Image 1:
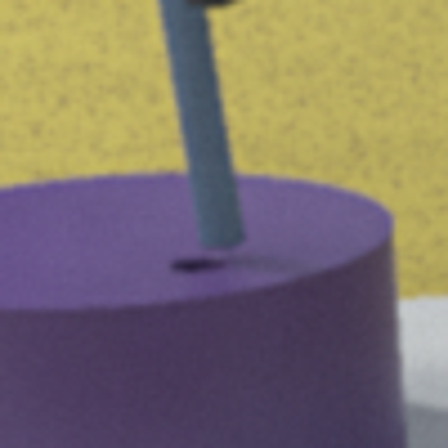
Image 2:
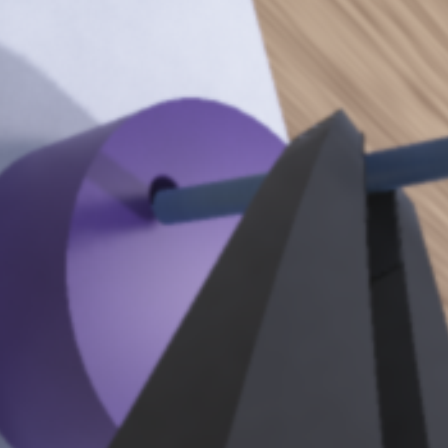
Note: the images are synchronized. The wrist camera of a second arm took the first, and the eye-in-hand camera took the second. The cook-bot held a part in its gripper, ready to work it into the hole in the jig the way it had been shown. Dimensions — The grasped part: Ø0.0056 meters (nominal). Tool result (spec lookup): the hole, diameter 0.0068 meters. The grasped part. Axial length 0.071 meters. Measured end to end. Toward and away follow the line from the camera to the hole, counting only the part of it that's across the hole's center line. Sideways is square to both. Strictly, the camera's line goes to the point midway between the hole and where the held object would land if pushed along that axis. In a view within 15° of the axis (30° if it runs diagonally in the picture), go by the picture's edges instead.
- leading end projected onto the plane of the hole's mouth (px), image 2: [155, 210]
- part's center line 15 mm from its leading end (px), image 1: [203, 130]
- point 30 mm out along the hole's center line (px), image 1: [174, 28]
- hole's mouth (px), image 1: [199, 264]
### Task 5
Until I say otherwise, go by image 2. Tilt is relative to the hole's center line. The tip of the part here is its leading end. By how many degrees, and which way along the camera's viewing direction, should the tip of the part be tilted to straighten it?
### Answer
4° away from the camera
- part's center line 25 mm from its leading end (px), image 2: [289, 187]
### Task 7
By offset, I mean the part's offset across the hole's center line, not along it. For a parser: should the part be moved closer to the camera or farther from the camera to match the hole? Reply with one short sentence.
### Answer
It should be moved farther from the camera.
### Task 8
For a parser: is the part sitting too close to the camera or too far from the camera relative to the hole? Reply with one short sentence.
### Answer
It is too close to the camera.
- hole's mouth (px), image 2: [165, 196]
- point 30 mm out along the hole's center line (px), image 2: [305, 154]
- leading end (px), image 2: [162, 208]
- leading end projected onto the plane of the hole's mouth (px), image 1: [224, 258]
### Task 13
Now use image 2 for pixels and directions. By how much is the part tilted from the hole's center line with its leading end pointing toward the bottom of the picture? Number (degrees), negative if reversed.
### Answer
-5
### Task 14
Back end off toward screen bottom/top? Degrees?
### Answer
Toward screen bottom, 5°
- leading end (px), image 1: [223, 245]
